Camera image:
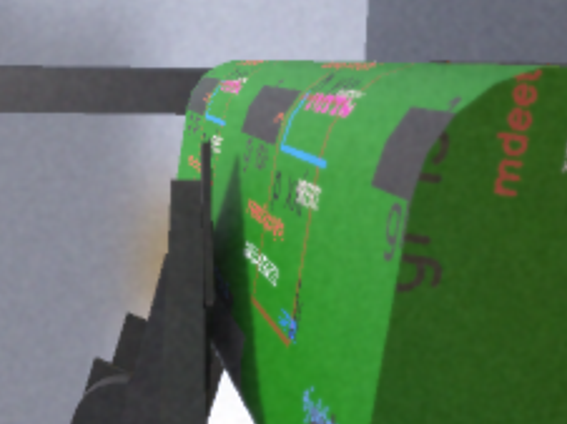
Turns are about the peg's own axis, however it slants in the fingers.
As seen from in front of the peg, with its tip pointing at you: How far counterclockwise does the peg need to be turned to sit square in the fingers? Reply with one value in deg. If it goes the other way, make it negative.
-8
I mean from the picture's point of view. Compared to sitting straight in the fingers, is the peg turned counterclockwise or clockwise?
Clockwise
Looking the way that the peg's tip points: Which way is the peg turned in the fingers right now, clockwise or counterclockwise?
Clockwise
